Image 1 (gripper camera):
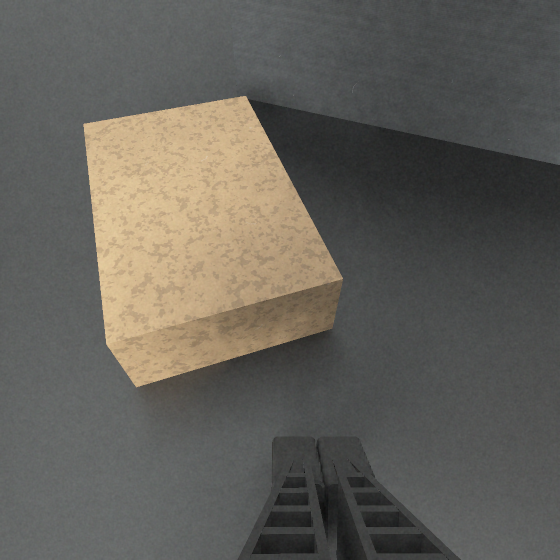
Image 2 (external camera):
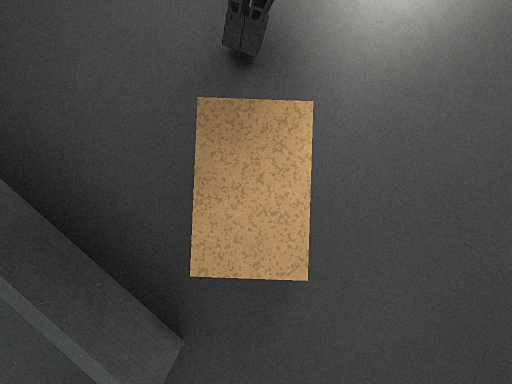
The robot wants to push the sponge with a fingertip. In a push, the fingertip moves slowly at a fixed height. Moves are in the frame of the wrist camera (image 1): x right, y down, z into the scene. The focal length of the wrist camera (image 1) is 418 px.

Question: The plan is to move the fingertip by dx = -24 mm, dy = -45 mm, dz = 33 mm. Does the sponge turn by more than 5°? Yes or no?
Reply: No
